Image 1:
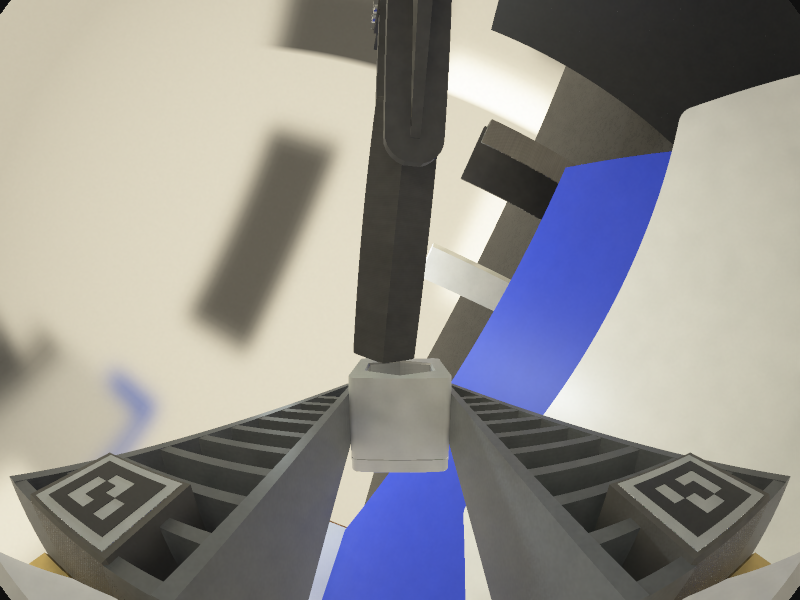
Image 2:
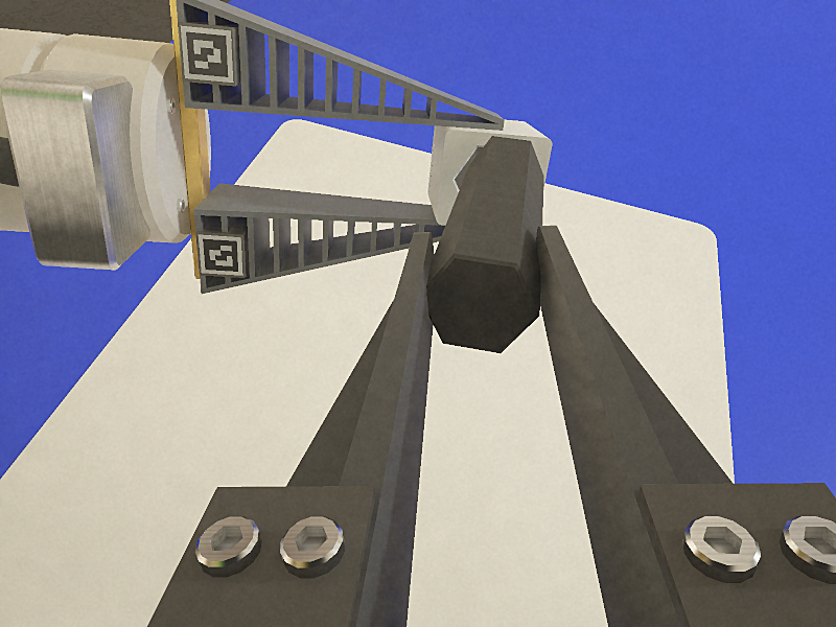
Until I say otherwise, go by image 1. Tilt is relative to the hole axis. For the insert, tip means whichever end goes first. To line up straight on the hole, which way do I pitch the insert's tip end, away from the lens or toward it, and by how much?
Toward the lens, 15°
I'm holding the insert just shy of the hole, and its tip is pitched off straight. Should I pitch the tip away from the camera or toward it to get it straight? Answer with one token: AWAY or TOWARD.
TOWARD
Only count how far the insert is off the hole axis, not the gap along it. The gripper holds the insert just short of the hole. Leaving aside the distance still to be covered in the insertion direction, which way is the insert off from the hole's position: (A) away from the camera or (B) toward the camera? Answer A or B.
A
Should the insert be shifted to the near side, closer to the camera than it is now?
Yes
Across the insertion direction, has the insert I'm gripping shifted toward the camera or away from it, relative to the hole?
It has shifted away from the camera.
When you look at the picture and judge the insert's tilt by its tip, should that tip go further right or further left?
The tip should go further right.
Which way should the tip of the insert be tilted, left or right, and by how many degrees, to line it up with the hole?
Right, 5 degrees
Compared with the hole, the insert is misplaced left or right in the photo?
Left
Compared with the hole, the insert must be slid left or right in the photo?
Right
